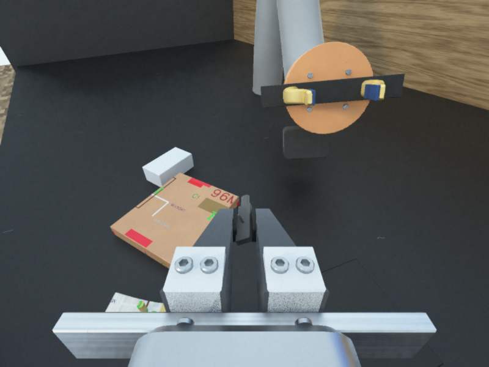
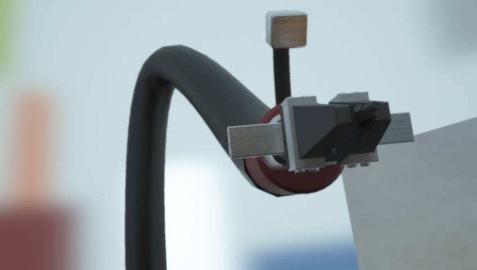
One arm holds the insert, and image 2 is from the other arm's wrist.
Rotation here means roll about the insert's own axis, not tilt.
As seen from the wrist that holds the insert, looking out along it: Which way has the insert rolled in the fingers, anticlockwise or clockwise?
anticlockwise
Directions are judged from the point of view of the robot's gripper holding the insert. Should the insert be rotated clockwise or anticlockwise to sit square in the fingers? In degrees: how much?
clockwise, 24 degrees
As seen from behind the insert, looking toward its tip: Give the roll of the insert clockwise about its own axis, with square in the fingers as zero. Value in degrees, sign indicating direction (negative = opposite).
-24
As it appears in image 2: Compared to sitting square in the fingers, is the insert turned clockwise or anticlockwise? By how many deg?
clockwise, 24 degrees
